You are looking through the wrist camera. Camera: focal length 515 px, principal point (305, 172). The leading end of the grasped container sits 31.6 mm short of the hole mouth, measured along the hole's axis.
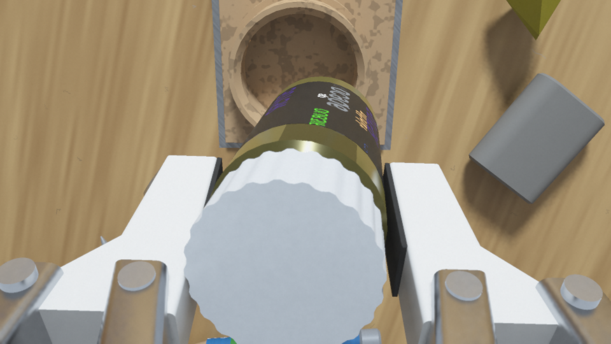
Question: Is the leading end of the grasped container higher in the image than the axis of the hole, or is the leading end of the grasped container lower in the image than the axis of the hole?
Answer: Lower

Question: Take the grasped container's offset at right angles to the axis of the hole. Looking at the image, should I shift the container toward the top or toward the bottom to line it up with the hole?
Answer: Shift it toward the top of the image.

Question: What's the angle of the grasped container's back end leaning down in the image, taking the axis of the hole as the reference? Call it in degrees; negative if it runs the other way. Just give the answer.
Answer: -2

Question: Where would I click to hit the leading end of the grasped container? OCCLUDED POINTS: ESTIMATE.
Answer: (321, 131)

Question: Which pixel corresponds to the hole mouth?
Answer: (299, 75)

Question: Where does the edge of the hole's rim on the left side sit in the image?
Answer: (240, 75)

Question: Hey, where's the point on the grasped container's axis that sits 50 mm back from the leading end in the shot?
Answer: (298, 217)

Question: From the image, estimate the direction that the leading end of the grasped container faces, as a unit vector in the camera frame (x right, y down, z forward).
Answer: [0.10, -0.35, 0.93]

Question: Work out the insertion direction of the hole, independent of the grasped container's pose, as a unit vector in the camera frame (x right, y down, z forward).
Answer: [0.00, -0.38, 0.92]

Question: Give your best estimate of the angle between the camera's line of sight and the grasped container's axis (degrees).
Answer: 17 degrees

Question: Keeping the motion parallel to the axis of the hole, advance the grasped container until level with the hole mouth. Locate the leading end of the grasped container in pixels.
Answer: (318, 99)

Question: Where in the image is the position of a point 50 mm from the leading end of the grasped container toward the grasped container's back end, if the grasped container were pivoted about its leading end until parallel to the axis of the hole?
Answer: (329, 227)

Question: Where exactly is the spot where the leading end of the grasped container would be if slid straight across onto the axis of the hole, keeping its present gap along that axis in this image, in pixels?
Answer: (297, 103)
